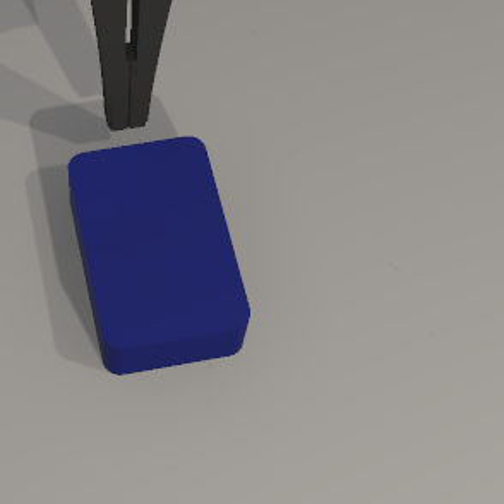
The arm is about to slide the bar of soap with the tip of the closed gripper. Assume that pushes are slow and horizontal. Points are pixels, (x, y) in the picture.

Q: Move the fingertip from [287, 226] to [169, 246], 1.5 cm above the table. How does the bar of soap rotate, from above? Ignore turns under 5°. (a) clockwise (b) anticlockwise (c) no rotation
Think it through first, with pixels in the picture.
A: In the picture, it goes mostly left.
The center of mass is at [155, 252].
The push's line passes through the center of mass.
Pushing left, through the center of mass, slides it with almost no turn.
Answer: c
